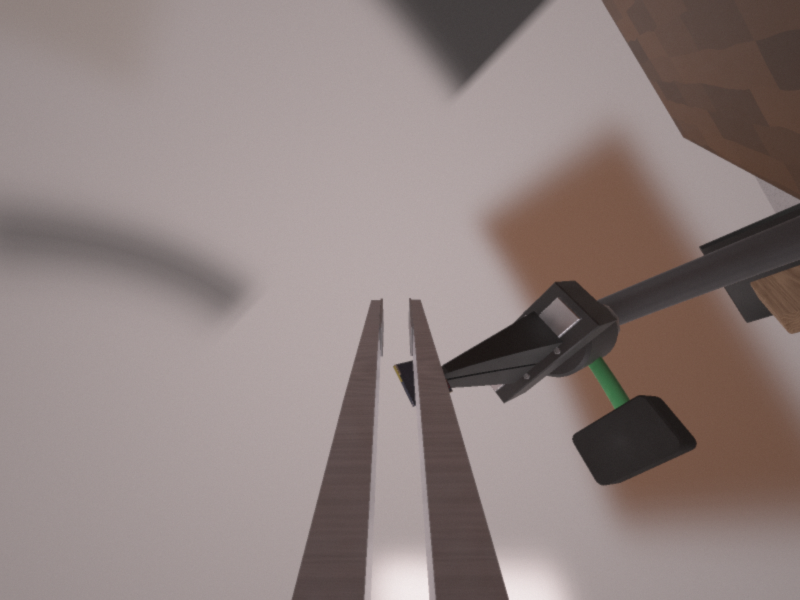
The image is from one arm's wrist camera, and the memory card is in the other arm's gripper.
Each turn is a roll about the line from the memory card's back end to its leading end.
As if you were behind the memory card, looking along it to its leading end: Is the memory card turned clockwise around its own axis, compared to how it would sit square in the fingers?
no

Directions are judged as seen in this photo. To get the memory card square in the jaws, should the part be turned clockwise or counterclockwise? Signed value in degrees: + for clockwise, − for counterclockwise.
-7
